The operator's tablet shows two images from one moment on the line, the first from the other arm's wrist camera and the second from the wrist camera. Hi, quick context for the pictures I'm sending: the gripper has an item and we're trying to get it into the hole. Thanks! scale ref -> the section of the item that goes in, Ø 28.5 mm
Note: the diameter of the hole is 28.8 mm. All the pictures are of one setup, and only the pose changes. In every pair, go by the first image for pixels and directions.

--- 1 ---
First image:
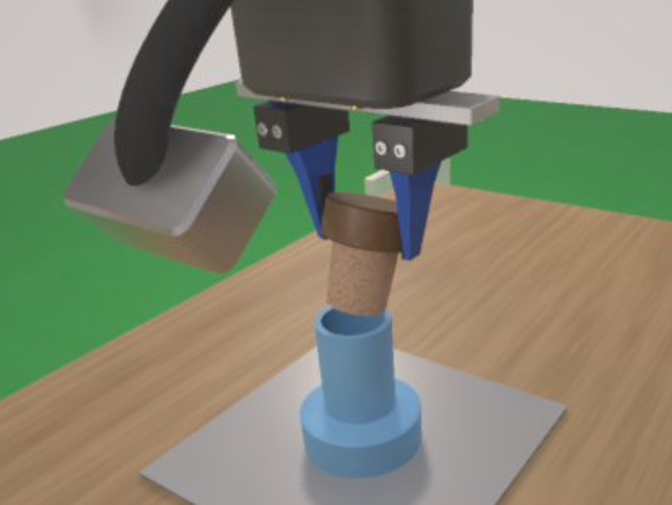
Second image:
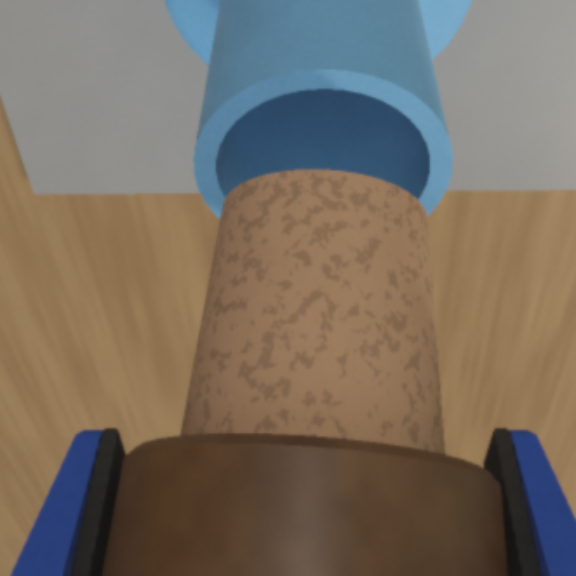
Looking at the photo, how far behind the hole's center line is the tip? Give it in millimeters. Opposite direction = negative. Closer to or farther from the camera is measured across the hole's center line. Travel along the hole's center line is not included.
+2.5
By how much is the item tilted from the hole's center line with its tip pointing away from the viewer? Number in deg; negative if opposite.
-10.6
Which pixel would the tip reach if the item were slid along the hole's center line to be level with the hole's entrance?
(357, 315)
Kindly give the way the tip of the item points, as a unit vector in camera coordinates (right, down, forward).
[-0.18, 0.92, 0.34]
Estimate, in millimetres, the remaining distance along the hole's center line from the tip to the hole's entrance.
5.3 mm

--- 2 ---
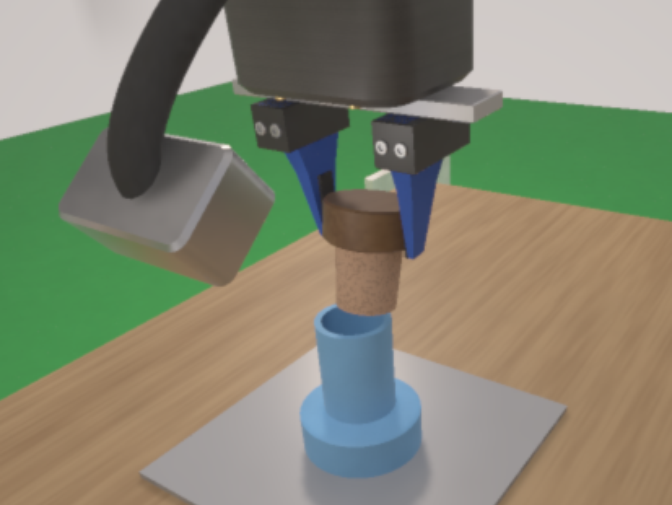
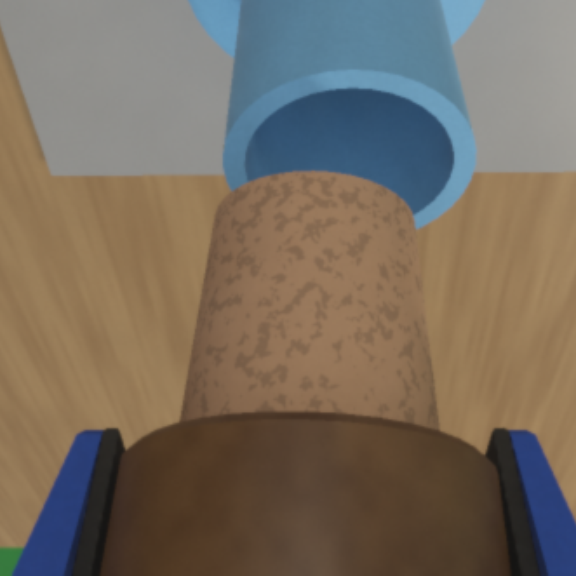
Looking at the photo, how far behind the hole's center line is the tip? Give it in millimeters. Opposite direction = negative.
+0.2
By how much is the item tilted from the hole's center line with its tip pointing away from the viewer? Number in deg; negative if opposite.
-5.6
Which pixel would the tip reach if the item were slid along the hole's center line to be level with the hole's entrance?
(367, 317)
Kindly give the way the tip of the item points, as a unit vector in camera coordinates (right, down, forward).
[-0.07, 0.90, 0.44]
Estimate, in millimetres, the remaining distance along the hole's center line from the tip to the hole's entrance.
7.0 mm

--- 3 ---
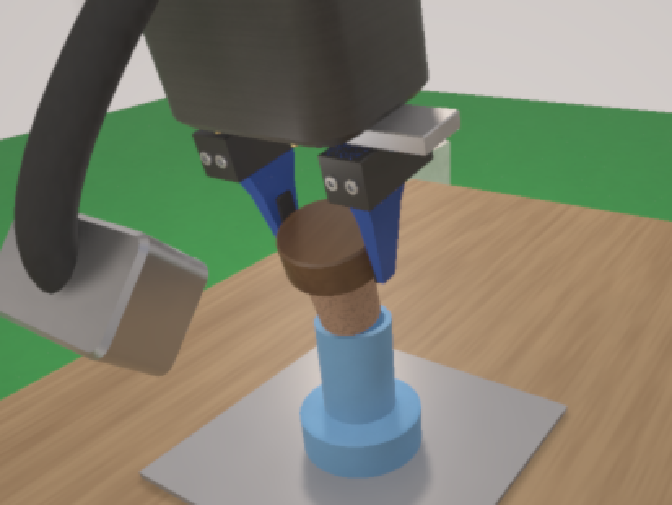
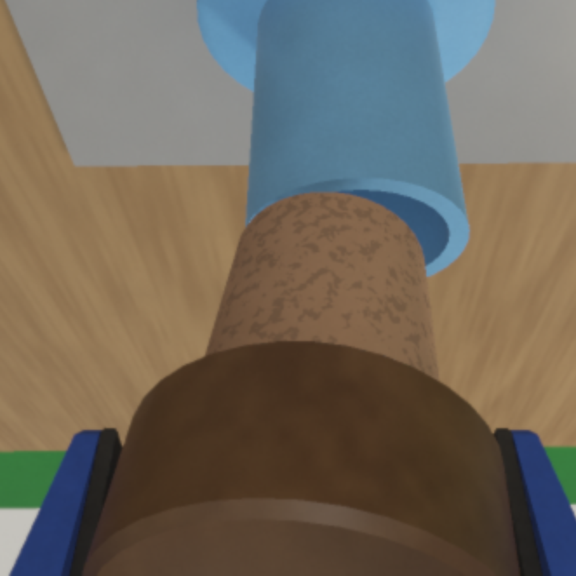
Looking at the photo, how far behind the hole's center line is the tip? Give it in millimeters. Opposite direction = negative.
-8.1
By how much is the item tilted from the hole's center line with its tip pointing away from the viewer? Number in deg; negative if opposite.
+17.0
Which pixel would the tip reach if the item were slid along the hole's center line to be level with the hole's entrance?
(351, 328)
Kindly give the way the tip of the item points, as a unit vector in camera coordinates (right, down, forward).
[0.14, 0.63, 0.76]
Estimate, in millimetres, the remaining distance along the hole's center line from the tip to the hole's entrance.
7.8 mm

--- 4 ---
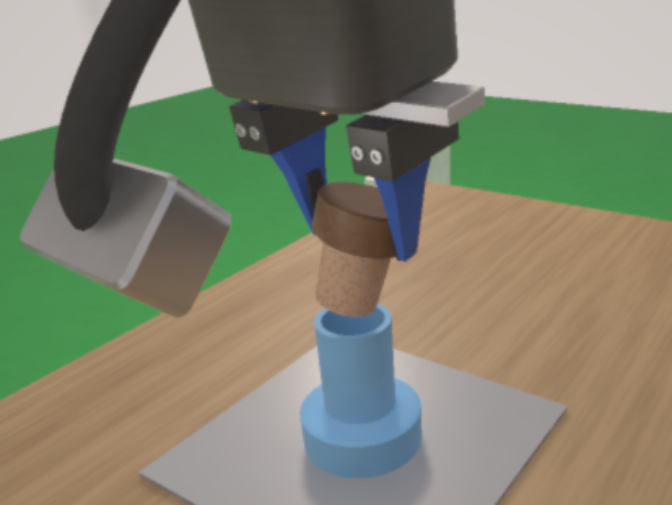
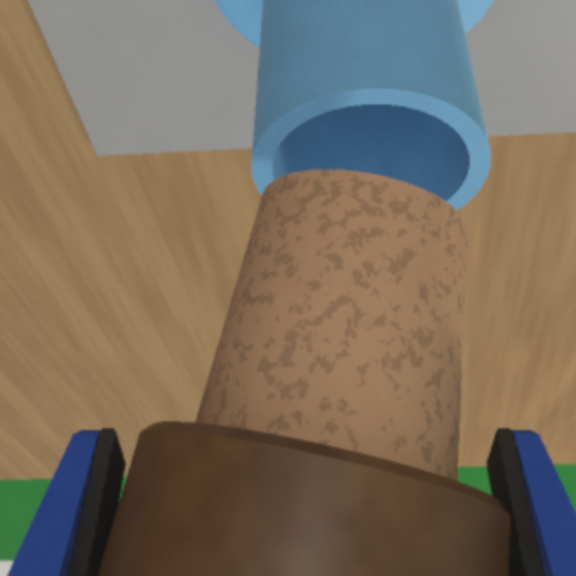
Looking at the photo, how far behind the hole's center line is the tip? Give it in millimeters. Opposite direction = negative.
-5.1
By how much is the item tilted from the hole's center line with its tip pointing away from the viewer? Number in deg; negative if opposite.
-0.3
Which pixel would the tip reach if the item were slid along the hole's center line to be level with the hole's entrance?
(348, 324)
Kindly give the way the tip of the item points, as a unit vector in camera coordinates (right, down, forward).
[-0.24, 0.84, 0.49]
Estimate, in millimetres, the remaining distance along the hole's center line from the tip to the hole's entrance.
11.8 mm

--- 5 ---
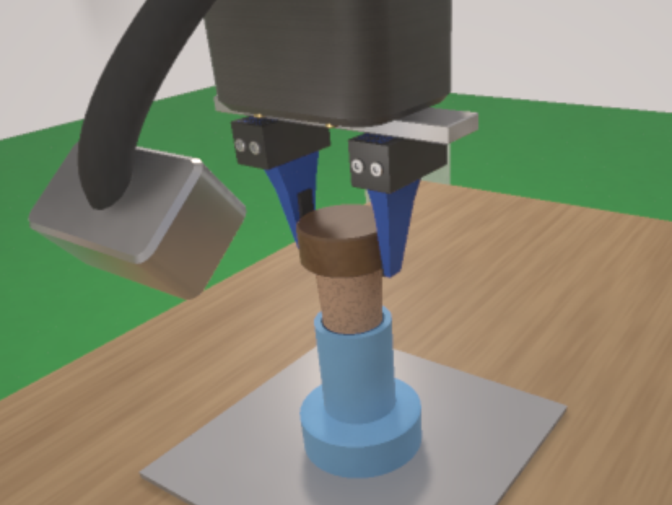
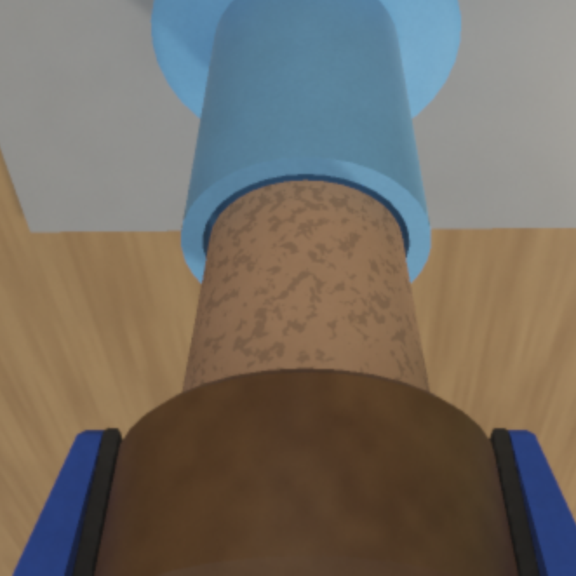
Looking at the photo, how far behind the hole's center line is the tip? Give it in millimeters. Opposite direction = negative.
0.0
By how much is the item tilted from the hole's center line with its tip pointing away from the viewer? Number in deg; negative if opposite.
0.0
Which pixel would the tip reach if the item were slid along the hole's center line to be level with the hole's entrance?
(352, 318)
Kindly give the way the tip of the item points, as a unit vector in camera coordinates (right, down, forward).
[0.04, 0.84, 0.54]
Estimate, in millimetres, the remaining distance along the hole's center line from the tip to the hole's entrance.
0.1 mm
